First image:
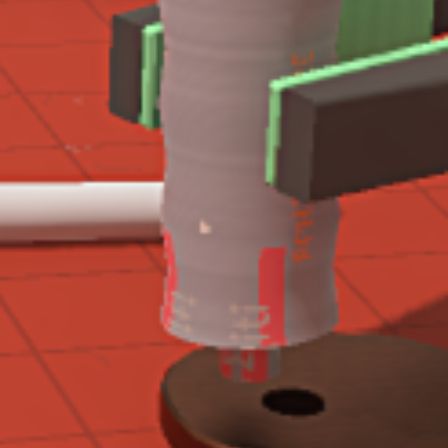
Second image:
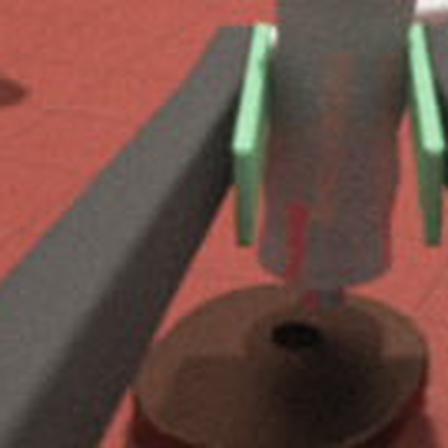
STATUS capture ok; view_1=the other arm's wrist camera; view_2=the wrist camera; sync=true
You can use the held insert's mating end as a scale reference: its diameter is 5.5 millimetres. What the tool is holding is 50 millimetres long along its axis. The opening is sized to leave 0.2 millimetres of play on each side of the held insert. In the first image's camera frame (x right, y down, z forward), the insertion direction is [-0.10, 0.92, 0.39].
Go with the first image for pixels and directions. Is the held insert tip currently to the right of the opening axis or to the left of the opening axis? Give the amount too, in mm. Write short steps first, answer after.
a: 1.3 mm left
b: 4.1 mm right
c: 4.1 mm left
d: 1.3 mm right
Leading end at (250, 371), opening at (293, 402)
Gap along the axis ≈ 2.8 mm
Pushed straight in, it lands at (248, 399)
Its miss has a component of 45.4 px to the left
Scale that way ≈ 11.01 px/mm
Offset = 45.4 / 11.01 = 4.1 mm
=> c

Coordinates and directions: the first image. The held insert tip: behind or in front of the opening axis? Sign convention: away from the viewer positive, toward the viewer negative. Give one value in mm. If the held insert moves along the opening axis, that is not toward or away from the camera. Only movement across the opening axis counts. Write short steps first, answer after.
The first image: leading end at (250, 371), opening at (293, 402)
The second image: leading end at (321, 297), opening at (296, 335)
Let g be the gap along the axis, d the offset away from the first image's camera, and s the offset to the right in the first image
s ≈ -4.1 mm
In the first image it looks 2.4 mm out along the axis: 0.91 g + 0.42 d = 2.4
In the second image it looks 4.1 mm out along the axis: 0.85 g - 0.38 d - 0.36 s = 4.1
Solving: g = 2.9 mm, d = -0.5 mm
=> -0.5
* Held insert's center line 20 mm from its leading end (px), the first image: (250, 160)
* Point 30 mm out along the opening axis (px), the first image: (321, 89)
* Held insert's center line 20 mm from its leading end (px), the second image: (334, 130)
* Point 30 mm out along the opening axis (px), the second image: (294, 82)
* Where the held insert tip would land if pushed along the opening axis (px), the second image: (321, 320)
